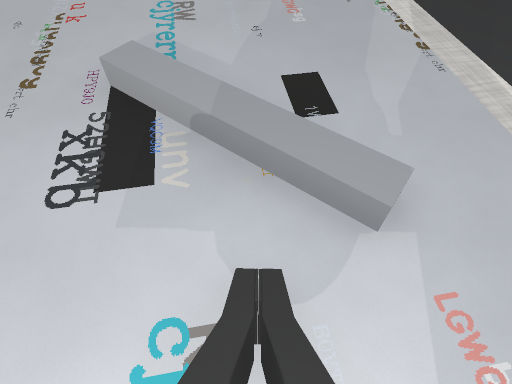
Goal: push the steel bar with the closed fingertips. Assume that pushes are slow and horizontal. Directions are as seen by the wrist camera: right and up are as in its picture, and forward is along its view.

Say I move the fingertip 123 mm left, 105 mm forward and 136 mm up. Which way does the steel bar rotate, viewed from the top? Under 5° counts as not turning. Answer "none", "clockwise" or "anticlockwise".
none

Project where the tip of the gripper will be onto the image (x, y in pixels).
(78, 45)
